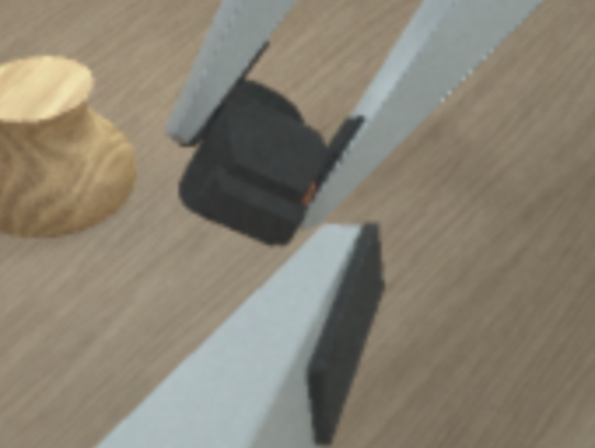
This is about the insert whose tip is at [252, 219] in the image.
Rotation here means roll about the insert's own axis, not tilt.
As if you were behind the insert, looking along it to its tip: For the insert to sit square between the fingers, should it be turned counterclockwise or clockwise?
counterclockwise
